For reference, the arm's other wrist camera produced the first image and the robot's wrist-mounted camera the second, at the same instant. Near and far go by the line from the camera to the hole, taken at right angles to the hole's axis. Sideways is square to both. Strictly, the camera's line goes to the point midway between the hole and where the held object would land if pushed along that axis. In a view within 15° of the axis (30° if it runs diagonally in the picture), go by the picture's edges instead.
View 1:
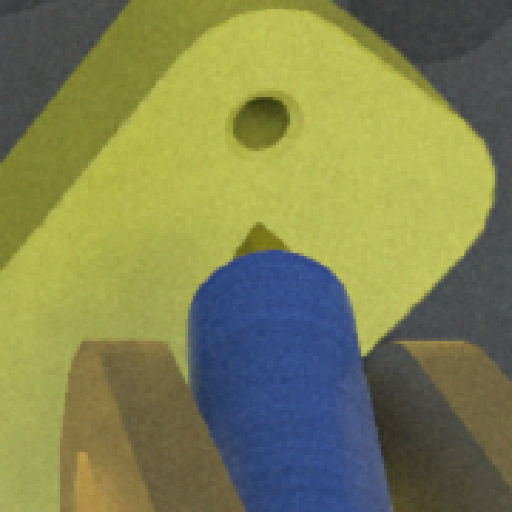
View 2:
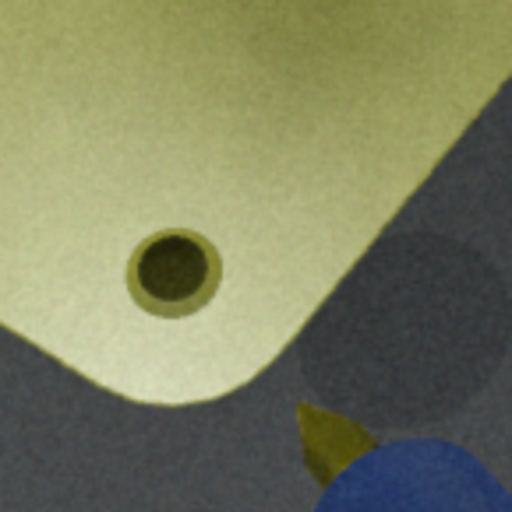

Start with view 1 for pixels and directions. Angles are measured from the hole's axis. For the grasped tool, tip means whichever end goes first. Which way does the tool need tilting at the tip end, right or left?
Left
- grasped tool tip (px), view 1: (258, 226)
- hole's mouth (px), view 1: (263, 127)
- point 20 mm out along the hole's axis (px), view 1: (326, 220)
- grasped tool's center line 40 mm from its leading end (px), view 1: (288, 503)
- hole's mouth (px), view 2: (173, 273)
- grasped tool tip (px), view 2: (300, 406)
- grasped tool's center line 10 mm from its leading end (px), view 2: (358, 475)
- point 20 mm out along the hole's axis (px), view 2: (204, 388)
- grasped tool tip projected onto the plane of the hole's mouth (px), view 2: (255, 278)
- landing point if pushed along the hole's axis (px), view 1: (198, 123)
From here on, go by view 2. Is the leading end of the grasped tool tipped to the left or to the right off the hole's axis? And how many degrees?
left, 11 deg
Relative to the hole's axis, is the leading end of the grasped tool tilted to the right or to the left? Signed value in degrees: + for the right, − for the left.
-11
